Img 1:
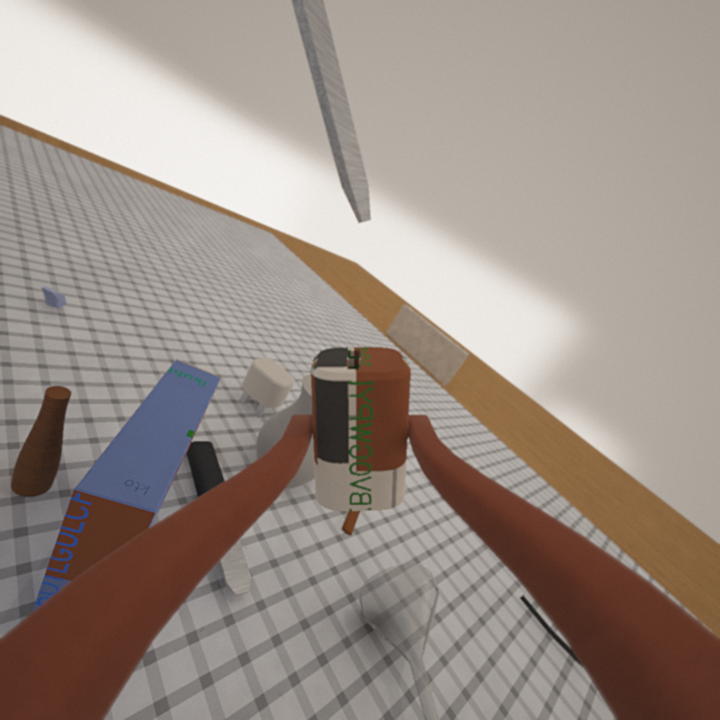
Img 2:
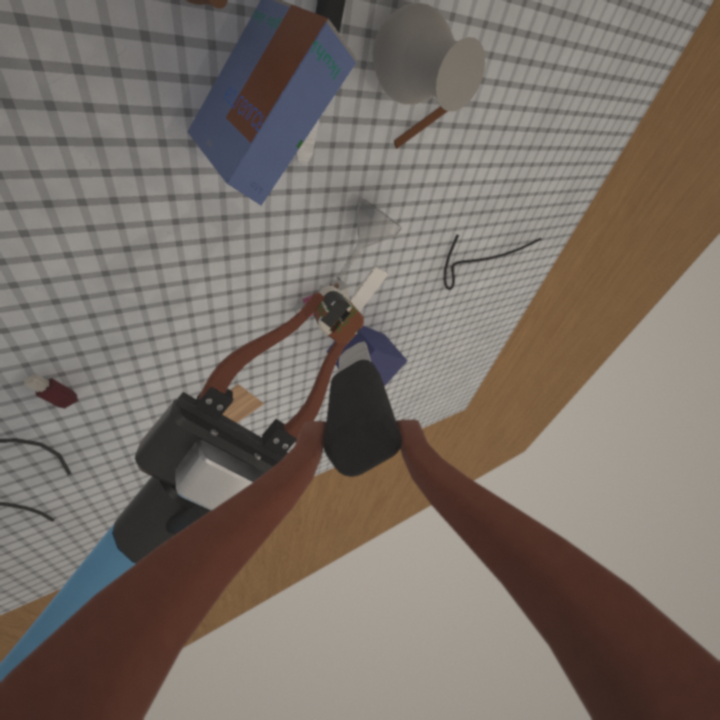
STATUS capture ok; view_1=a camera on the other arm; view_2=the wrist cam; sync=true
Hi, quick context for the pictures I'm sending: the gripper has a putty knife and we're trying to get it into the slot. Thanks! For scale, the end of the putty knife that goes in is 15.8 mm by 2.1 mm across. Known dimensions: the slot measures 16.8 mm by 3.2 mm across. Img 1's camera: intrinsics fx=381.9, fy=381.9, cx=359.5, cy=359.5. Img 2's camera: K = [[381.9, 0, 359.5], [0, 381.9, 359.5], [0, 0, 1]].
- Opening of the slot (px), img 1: (354, 358)
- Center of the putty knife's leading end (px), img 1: (365, 222)
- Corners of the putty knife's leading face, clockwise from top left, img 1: (358, 223), (362, 222), (371, 220), (367, 221)
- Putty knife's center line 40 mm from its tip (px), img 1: (314, 21)
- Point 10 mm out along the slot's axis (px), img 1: (354, 322)
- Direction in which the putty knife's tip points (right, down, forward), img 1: [0.27, 0.91, 0.31]
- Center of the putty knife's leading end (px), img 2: (352, 347)
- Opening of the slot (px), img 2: (339, 321)
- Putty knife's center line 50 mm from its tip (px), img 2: (355, 371)
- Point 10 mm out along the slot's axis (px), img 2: (343, 326)
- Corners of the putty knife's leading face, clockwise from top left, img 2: (345, 350), (358, 343), (359, 344), (346, 352)
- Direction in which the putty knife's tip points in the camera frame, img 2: [-0.04, -0.24, 0.97]
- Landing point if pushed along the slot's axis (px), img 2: (340, 327)
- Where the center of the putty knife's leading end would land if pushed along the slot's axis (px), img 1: (364, 361)
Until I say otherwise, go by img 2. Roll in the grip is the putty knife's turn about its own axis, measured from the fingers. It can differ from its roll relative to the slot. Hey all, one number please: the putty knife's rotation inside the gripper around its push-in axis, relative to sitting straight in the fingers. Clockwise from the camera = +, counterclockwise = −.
-30°
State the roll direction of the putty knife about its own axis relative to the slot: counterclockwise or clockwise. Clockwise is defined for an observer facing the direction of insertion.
Clockwise
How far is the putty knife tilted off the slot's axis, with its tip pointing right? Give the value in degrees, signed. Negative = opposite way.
12
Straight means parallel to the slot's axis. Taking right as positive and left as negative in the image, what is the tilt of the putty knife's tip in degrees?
12°
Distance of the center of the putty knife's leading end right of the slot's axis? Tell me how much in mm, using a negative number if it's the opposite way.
0.1
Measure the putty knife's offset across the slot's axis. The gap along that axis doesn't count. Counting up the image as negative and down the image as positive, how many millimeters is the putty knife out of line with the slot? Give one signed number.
+3.8 mm
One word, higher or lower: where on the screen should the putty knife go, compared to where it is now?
higher
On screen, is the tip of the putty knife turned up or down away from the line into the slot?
down
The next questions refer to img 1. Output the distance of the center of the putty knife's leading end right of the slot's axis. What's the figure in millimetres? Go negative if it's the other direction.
2.7
